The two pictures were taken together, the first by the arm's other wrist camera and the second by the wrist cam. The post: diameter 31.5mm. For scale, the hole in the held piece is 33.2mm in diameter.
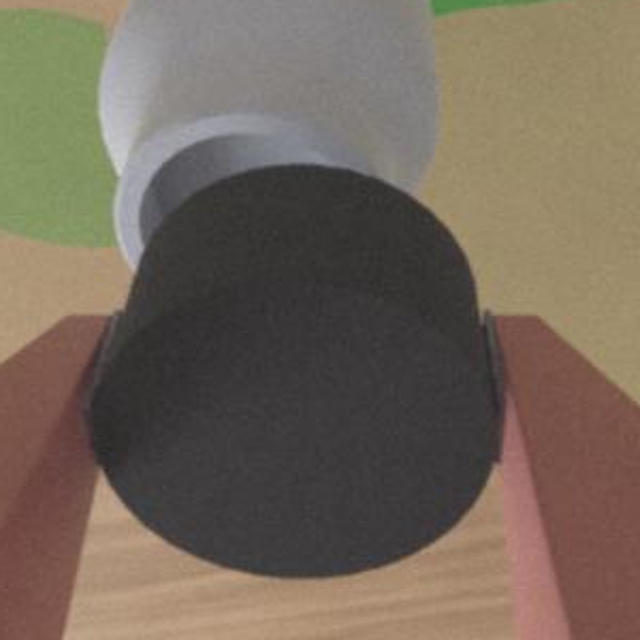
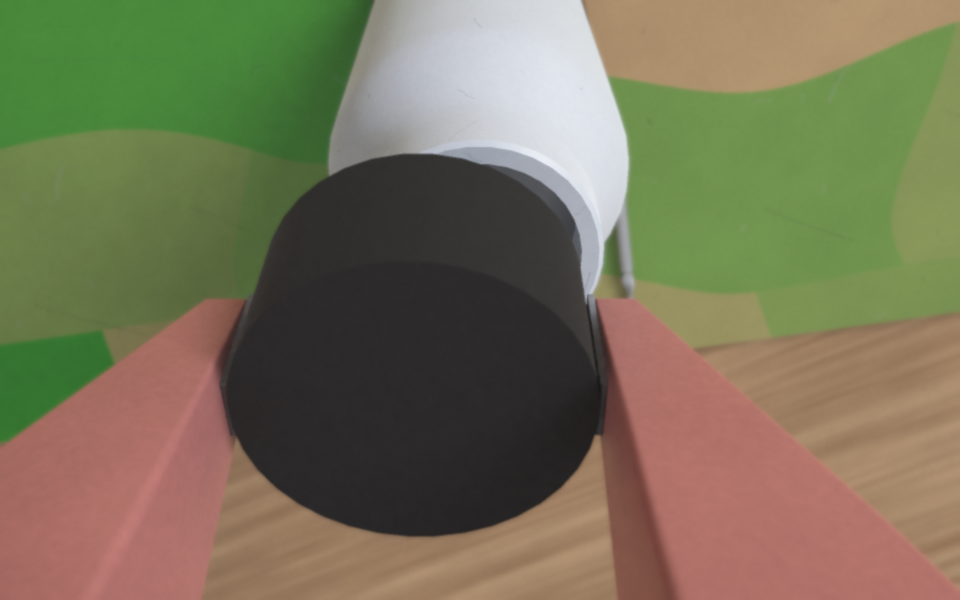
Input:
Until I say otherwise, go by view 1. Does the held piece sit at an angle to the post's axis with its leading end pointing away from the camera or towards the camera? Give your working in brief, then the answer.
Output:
Leading end at (306, 315)
20 mm back along its center line: (295, 447)
If it were straight, that would be at (295, 458)
The difference has a component of 10.8 px towards the camera
At about 7.5 px/mm, that's 10.8 / 7.5 = 1.4 mm
Its back end leans asin(1.4 / 20) = 4° that way, so its leading end points away from the camera
So: away
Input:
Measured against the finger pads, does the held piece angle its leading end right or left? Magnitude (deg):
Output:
0°
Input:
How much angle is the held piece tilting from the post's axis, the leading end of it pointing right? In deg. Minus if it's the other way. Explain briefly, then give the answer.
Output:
Leading end at (306, 315)
20 mm back along its center line: (295, 447)
If it were straight, that would be at (295, 458)
The difference has a component of 1.3 px left
At about 11.11 px/mm, that's 1.3 / 11.11 = 0.1 mm
Its back end leans asin(0.1 / 20) = 0° that way
So: 0
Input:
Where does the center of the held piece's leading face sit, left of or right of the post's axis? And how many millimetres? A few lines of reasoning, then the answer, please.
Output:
Leading end at (306, 315), post at (254, 233)
Gap along the axis ≈ 11.7 mm
Pushed straight on, it lands at (311, 248)
Its miss has a component of 58.2 px right
Scale that way ≈ 8.89 px/mm
Offset = 58.2 / 8.89 = 6.5 mm
So: right, 6.5 mm
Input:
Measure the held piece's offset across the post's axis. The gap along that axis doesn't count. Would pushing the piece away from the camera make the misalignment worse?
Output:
Yes
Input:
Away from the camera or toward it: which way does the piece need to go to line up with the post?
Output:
toward
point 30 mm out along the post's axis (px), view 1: (225, 428)
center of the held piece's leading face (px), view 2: (424, 293)
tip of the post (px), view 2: (479, 258)
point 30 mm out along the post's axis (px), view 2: (480, 408)
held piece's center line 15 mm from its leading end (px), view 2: (417, 380)
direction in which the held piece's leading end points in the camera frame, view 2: [0.00, -0.59, 0.81]
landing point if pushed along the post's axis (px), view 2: (428, 243)
